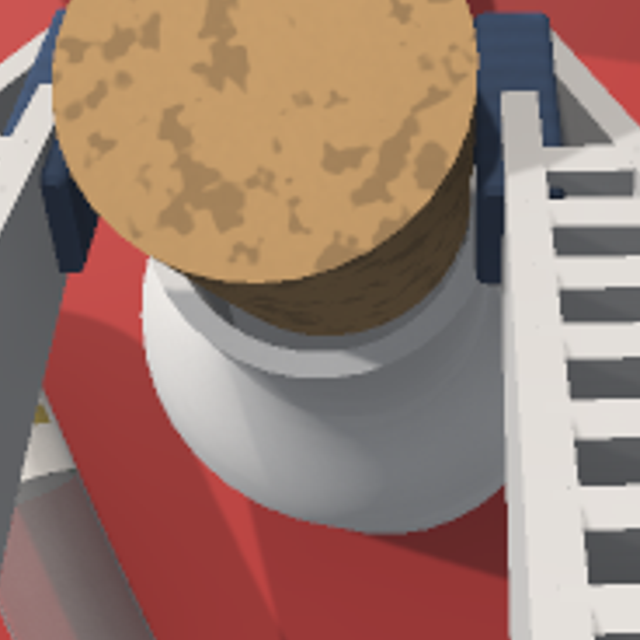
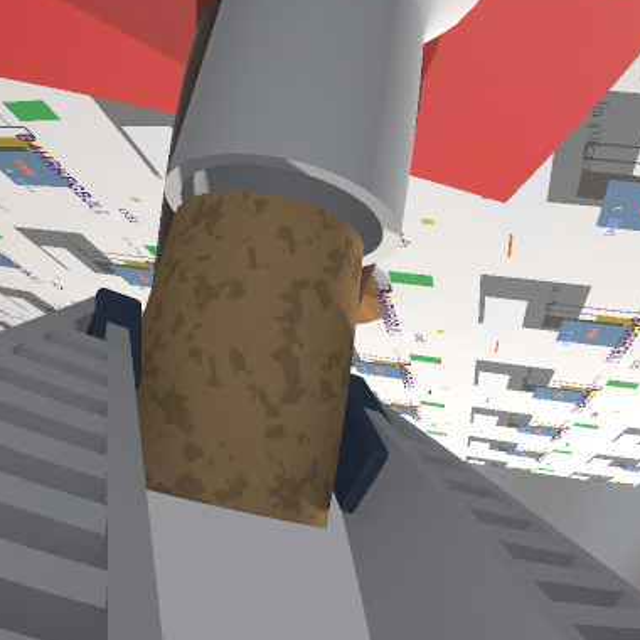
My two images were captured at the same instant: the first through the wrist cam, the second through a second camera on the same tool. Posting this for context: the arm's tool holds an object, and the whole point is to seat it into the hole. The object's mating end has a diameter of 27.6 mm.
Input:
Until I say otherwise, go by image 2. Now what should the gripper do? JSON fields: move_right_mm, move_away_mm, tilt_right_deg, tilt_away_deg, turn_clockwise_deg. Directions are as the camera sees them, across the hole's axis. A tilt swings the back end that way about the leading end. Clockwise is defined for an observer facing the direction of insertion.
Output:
{"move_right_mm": 1.1, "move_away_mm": 0.6, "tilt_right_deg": -3, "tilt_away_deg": 0, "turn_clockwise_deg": 0}

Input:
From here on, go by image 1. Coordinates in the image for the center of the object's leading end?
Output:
[328, 195]

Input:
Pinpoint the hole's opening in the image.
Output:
[318, 201]

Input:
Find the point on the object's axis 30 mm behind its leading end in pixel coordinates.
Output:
[272, 92]

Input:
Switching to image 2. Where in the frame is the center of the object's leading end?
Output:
[268, 236]

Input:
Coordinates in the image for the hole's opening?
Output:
[280, 219]

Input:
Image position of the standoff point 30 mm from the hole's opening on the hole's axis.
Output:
[223, 434]

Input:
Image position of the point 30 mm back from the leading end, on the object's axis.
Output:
[219, 460]

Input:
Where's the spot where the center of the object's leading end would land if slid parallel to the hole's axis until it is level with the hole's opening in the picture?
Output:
[273, 215]

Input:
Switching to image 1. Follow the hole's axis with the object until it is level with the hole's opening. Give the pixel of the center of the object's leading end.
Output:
[331, 204]

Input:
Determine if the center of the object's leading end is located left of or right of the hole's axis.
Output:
Right

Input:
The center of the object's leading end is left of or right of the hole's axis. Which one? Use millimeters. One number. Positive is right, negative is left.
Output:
+1.2

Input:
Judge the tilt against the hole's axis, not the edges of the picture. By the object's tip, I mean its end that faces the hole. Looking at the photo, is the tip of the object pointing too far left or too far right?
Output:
It's pointing too far right.

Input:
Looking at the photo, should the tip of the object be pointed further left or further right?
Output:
It should be pointed further left.
